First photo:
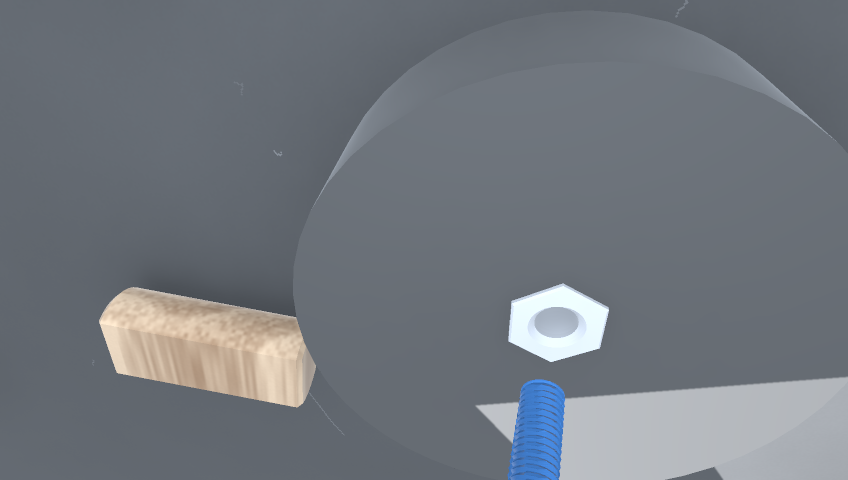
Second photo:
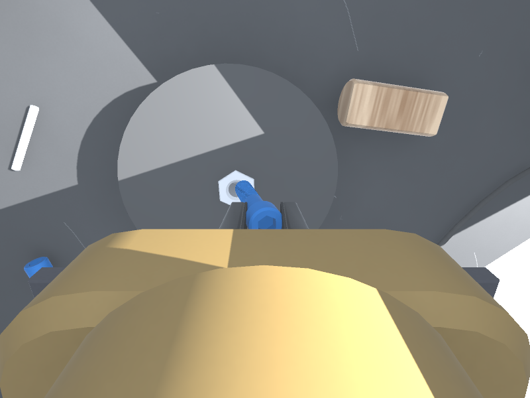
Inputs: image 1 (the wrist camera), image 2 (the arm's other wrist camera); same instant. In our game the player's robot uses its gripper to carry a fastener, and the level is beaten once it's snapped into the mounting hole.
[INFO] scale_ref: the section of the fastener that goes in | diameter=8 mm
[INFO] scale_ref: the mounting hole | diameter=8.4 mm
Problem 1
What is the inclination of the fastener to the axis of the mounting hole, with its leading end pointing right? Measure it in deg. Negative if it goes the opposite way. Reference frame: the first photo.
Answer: 8

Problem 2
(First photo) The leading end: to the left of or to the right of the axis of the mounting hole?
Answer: Left

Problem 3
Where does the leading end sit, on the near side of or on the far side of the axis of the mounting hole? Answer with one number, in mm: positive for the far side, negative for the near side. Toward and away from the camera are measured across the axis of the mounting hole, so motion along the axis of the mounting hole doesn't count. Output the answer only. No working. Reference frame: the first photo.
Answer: 4

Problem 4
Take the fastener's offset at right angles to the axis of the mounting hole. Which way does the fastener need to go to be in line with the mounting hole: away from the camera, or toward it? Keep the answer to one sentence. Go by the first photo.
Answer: It needs to go toward the camera.
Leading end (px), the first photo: [542, 392]
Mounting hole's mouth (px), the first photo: [556, 327]
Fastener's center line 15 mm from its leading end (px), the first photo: [534, 469]
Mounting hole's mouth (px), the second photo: [236, 190]
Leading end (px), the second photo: [243, 188]
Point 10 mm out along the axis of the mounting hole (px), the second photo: [237, 197]
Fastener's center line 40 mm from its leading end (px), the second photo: [266, 223]
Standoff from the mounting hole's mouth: 12 mm
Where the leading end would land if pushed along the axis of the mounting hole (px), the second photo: [241, 180]
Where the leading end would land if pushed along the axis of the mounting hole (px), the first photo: [539, 344]
